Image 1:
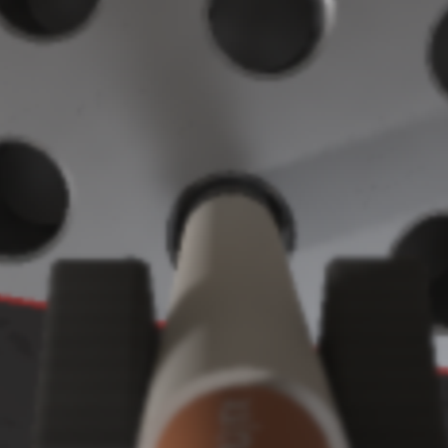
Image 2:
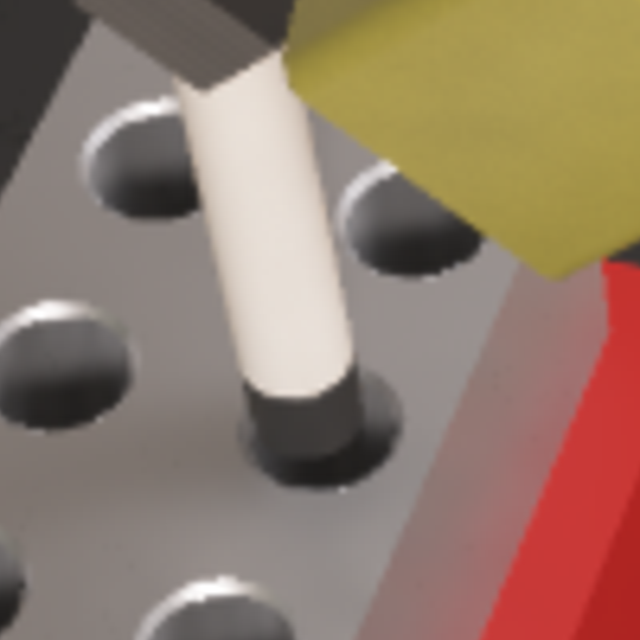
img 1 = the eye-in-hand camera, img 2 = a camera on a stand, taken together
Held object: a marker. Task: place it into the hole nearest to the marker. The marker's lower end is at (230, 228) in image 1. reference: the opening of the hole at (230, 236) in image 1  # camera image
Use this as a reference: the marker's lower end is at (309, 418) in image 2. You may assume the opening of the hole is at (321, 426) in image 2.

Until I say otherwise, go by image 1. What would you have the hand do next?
It's lined up and straight, so push it straight in.
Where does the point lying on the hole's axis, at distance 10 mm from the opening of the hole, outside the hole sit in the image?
(230, 245)
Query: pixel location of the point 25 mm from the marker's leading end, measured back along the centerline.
(231, 252)
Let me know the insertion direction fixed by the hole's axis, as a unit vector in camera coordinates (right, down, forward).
[0.00, -0.08, 1.00]
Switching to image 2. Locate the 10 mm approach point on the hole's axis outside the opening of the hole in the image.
(311, 381)
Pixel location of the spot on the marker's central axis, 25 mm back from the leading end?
(284, 304)
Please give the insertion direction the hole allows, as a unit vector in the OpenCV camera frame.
[-0.02, 0.56, 0.83]
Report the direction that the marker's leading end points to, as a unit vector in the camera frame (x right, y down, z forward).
[-0.02, 0.57, 0.82]
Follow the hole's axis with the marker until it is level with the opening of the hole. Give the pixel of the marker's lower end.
(310, 425)
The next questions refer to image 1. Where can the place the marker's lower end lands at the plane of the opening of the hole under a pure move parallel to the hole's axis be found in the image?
(230, 227)
